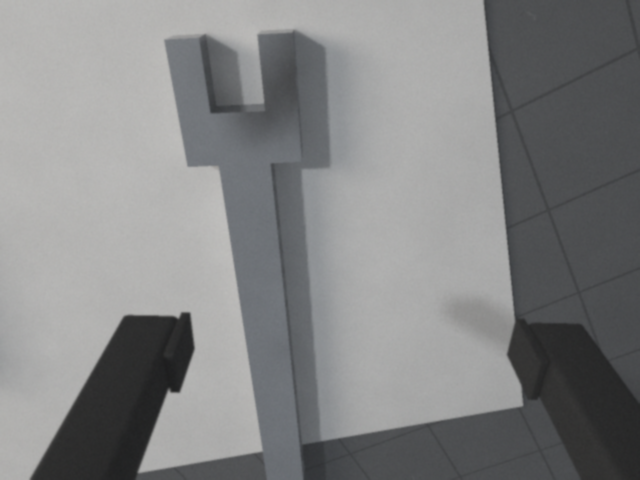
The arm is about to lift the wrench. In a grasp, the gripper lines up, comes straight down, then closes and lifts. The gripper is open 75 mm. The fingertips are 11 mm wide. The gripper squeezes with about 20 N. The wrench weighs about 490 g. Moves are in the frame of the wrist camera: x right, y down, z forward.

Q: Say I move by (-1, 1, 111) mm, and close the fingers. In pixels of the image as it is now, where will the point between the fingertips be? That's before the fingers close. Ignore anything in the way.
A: (333, 290)

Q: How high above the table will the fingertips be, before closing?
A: 2 mm

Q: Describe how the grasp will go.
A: A finger hits the wrench on the way in.

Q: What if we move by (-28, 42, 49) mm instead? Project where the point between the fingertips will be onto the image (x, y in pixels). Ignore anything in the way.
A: (257, 432)

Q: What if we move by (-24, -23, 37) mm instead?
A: (268, 236)

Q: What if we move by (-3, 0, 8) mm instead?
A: (338, 327)

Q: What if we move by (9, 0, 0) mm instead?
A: (391, 333)

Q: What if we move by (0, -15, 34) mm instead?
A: (344, 262)

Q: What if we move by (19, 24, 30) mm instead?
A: (410, 395)

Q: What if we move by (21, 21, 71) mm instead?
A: (396, 353)

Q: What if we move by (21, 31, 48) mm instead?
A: (407, 400)
